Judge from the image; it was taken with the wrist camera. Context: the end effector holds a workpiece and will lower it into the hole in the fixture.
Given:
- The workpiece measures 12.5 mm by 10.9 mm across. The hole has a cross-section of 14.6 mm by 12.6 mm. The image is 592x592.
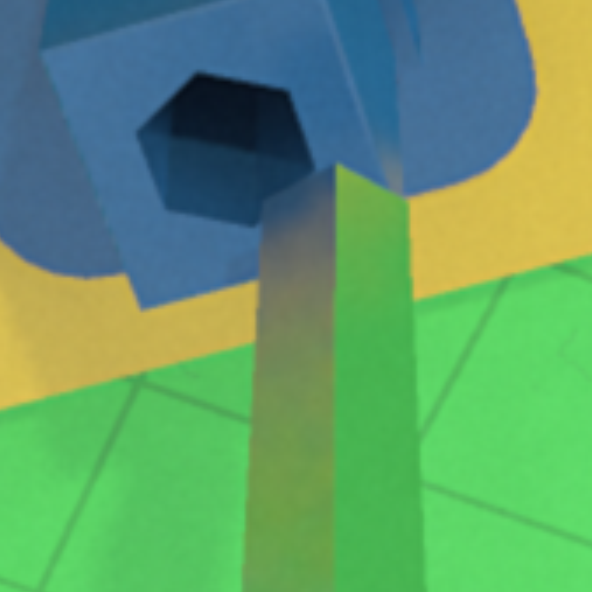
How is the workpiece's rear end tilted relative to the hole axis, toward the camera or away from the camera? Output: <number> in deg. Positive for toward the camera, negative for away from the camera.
2
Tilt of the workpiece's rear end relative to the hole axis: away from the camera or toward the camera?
toward
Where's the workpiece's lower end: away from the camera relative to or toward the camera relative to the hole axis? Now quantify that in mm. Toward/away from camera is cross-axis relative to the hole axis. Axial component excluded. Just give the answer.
1 mm away
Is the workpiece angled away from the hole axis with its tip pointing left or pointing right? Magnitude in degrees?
1° right
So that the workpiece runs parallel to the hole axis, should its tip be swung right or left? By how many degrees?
1° left
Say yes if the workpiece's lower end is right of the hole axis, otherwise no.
yes
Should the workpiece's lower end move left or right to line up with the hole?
left
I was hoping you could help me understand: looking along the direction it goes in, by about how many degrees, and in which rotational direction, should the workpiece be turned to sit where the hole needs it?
17° counterclockwise
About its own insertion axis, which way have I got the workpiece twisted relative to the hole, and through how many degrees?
Clockwise, through 17 degrees.
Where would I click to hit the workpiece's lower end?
(335, 238)
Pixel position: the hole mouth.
(225, 150)
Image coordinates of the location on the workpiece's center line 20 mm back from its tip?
(334, 372)
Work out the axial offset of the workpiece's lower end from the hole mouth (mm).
13
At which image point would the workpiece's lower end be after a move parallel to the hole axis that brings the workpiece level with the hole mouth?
(333, 158)
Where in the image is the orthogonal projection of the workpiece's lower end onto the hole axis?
(222, 230)
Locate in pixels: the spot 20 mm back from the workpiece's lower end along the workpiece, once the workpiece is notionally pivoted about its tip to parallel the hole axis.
(338, 382)
